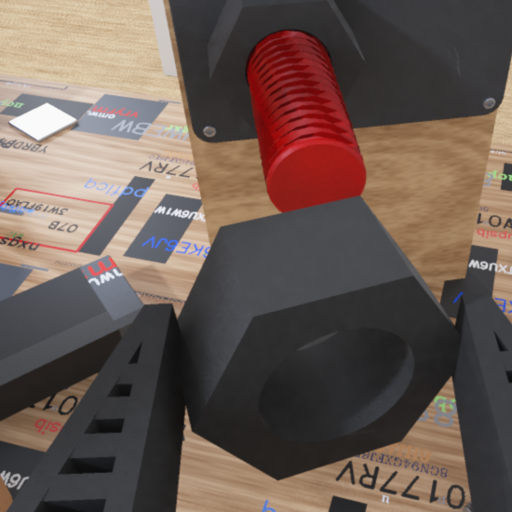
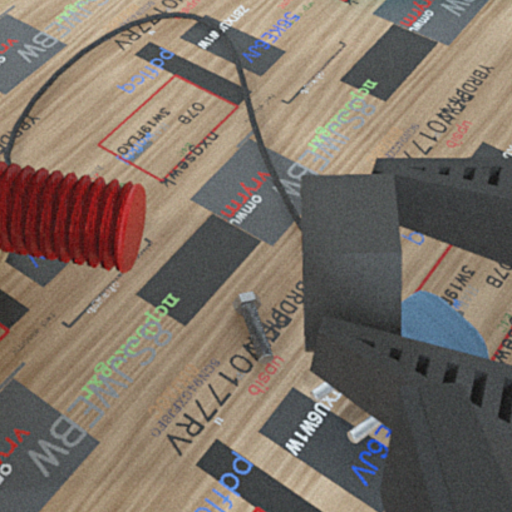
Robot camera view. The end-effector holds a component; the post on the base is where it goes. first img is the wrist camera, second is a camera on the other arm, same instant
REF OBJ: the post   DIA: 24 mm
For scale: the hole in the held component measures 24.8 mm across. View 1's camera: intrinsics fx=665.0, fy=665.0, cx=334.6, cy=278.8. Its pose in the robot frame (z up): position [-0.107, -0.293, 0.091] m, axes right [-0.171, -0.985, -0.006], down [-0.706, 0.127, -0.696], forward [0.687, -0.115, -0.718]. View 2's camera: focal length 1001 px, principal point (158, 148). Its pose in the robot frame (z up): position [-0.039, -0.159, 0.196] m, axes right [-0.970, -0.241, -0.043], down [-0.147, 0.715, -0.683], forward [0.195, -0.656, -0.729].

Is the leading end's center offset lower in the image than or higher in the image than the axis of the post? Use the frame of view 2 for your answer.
lower
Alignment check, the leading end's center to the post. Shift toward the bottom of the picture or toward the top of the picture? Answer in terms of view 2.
up
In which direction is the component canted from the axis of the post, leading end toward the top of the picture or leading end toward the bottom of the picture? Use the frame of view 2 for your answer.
down
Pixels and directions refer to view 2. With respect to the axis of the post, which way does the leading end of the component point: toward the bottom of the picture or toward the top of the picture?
down
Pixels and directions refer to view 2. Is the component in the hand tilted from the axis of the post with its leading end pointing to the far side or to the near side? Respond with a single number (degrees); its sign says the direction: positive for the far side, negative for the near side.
-2
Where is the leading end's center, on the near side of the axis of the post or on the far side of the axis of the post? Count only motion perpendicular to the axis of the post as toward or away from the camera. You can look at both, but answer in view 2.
near side
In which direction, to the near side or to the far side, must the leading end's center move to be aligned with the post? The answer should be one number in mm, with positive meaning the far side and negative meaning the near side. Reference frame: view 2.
13.2
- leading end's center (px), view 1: (299, 300)
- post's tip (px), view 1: (317, 184)
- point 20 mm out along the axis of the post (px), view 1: (332, 243)
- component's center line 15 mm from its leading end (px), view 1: (327, 363)
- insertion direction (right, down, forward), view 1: [-0.17, -0.71, 0.69]
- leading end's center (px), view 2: (302, 266)
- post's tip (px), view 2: (135, 228)
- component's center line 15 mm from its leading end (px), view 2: (368, 265)
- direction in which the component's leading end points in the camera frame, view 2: [-0.99, 0.02, 0.14]
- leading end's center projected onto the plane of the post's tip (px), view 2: (122, 235)
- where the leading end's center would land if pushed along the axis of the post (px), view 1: (272, 155)
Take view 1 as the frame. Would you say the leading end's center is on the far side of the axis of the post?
no
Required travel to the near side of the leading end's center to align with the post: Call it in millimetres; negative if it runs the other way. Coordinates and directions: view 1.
-10.4
